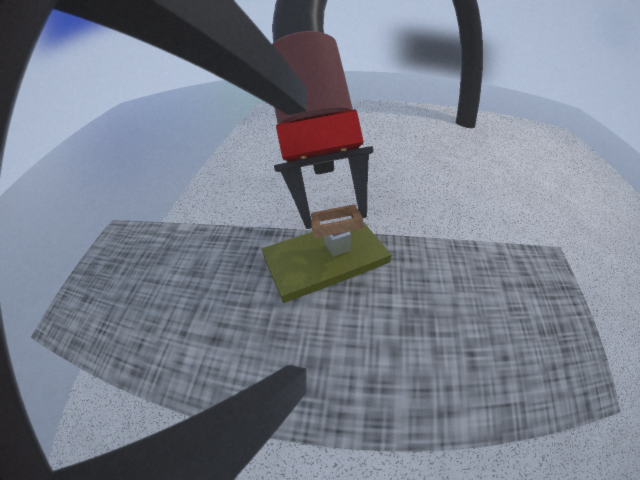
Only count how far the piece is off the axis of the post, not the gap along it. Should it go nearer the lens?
No
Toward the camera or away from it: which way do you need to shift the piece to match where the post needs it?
Away
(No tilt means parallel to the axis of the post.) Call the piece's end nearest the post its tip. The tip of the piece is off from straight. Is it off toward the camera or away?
toward
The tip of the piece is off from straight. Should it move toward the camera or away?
away
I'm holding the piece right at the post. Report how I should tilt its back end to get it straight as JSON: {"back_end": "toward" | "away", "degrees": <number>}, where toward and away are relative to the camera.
{"back_end": "toward", "degrees": 19}
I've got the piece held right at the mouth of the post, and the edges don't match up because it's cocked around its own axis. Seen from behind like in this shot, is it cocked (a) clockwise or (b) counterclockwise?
a
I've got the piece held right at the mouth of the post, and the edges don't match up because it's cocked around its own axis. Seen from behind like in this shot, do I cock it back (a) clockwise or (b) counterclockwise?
b
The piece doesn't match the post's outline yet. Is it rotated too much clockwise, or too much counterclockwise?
It's rotated too much clockwise.
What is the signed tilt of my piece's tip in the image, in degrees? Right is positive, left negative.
9°
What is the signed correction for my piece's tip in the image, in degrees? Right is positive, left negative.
-9°
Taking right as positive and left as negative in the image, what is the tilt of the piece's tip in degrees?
9°
